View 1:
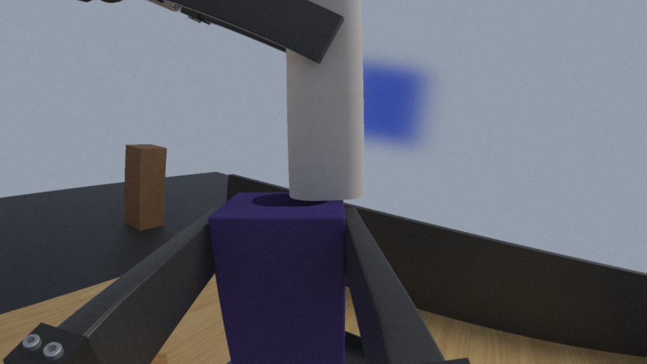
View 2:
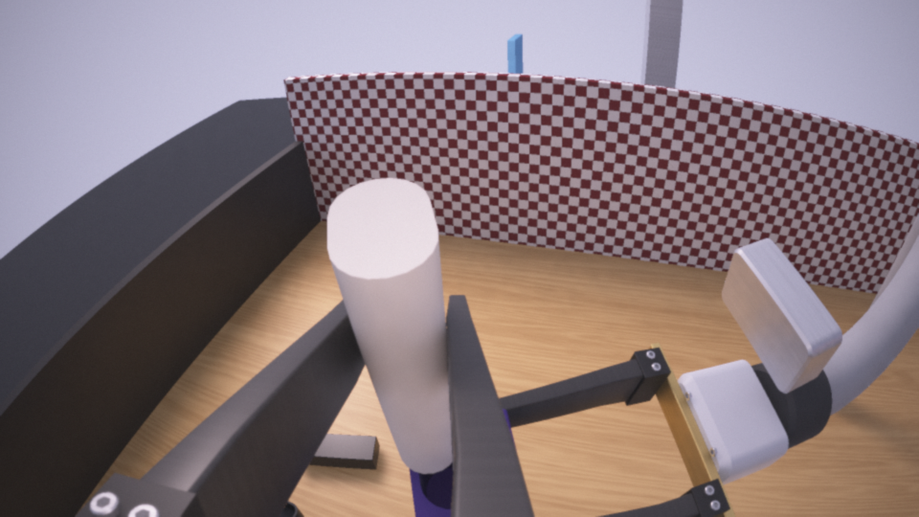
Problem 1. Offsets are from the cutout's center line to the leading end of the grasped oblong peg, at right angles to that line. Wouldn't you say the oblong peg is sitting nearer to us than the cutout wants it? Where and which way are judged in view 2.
No
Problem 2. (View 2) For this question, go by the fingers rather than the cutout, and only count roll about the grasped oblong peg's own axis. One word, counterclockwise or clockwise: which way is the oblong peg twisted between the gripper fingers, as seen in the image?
counterclockwise
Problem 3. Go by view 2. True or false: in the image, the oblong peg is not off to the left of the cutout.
False
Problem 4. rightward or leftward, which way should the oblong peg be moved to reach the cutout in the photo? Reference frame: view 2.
rightward
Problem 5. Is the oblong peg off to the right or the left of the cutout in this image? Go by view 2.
The left
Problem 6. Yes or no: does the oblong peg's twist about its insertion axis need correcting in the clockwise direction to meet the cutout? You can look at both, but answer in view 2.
Yes
